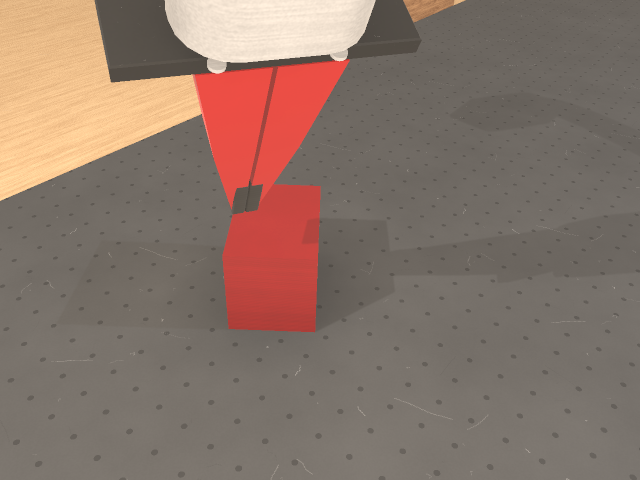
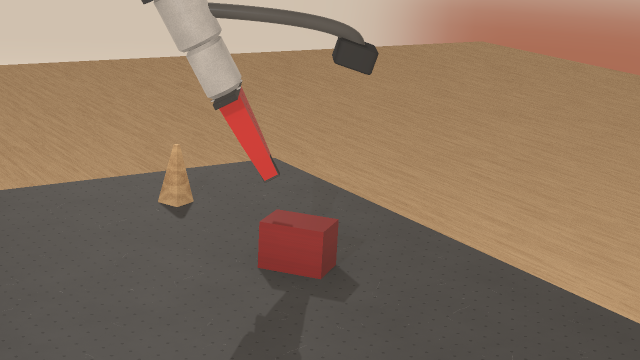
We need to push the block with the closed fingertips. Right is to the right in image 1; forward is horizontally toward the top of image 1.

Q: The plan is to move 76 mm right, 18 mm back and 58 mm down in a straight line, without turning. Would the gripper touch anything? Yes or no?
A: No
